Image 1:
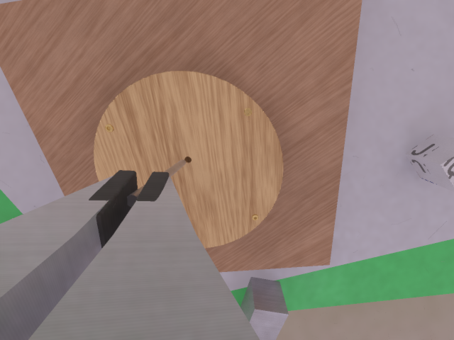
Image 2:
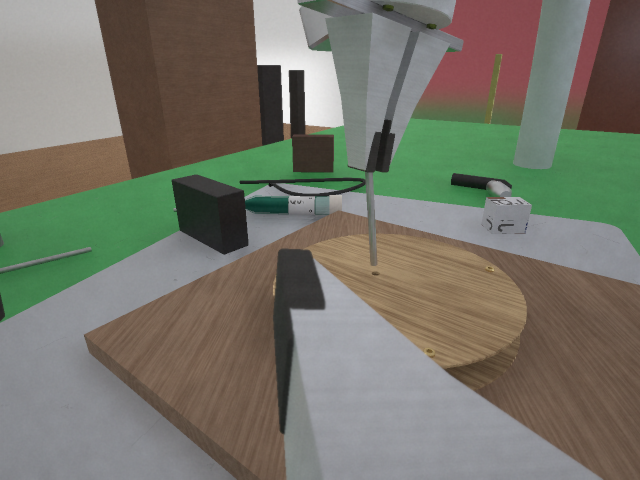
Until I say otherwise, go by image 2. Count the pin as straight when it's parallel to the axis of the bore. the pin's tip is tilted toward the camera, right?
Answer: yes

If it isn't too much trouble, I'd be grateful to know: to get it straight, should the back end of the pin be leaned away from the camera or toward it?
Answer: Toward

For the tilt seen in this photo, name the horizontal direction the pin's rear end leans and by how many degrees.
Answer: Left, 6°

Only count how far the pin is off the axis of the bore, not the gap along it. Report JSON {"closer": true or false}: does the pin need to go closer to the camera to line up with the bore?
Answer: {"closer": false}

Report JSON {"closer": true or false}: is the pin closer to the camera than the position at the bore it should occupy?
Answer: {"closer": true}

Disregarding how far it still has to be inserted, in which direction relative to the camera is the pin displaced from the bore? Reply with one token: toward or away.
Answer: toward

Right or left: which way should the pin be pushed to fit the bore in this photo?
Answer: It should be pushed to the right.

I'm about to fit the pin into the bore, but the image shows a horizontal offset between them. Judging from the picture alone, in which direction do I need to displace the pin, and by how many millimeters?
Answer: Right, 1 mm.

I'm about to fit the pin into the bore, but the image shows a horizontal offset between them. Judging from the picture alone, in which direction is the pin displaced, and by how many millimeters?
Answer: Left, 1 mm.
